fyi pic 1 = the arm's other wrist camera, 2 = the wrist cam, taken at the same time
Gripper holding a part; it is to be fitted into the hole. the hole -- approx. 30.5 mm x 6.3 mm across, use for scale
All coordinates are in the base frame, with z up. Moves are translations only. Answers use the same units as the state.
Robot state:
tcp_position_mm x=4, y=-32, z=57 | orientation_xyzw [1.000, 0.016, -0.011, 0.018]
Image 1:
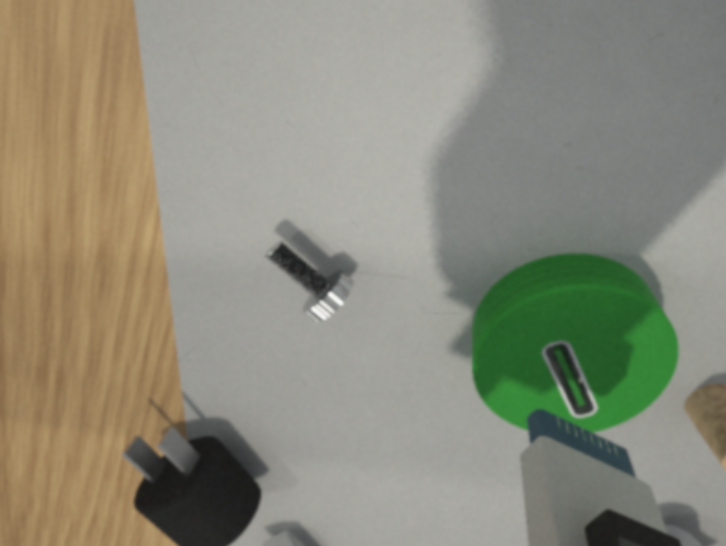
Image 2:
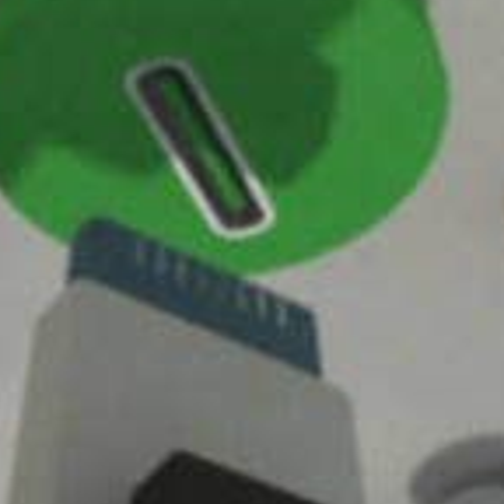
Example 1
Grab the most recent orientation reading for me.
[1.000, 0.016, -0.011, 0.018]
